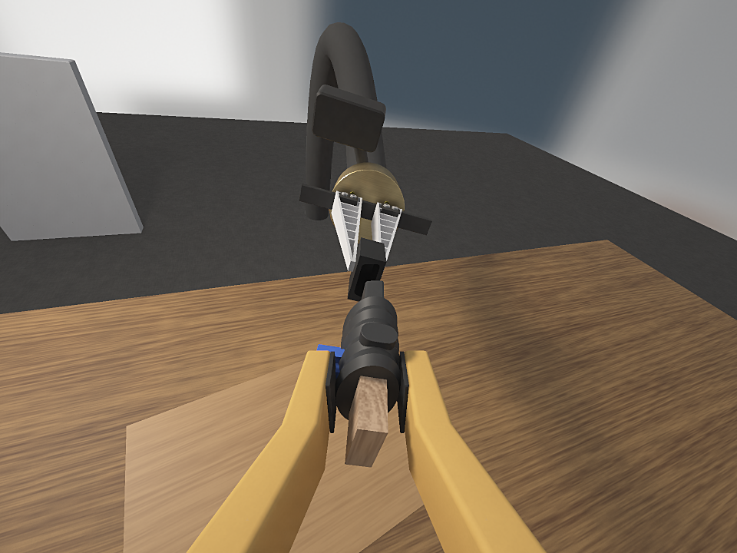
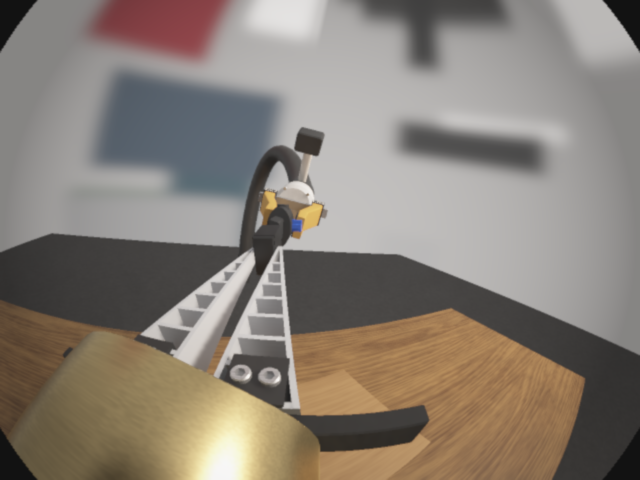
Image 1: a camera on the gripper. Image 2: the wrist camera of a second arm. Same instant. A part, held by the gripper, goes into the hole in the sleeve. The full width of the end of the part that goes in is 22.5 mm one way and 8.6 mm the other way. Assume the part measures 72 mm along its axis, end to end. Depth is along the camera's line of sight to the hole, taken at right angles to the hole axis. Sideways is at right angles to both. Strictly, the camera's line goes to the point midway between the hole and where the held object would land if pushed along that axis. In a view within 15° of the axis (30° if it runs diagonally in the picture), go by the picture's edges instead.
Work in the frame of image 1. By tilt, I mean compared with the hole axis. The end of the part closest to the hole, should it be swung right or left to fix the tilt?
It should be swung left.
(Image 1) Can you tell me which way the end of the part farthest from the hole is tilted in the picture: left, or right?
Left
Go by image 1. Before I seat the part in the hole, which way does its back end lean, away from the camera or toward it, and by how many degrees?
Away from the camera, by 7 degrees.
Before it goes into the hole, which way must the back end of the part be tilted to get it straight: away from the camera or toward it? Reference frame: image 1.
The back end must be tilted 7° toward the camera.
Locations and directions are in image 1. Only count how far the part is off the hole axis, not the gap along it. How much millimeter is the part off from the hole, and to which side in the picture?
2.4 mm to the right
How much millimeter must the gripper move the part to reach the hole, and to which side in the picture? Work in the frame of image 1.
2.4 mm to the left
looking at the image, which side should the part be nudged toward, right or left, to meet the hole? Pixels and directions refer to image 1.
left
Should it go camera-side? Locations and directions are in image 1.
No.
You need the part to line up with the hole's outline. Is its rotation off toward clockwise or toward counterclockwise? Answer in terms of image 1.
It's off toward counterclockwise.
